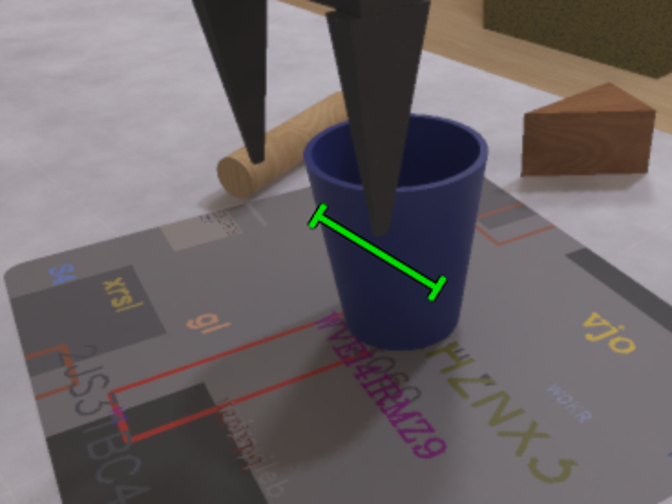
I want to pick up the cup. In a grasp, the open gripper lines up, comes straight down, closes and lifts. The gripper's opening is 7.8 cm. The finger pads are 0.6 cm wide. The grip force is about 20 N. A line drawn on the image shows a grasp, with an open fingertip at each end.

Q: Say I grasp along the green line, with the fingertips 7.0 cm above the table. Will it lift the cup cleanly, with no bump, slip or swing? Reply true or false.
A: false
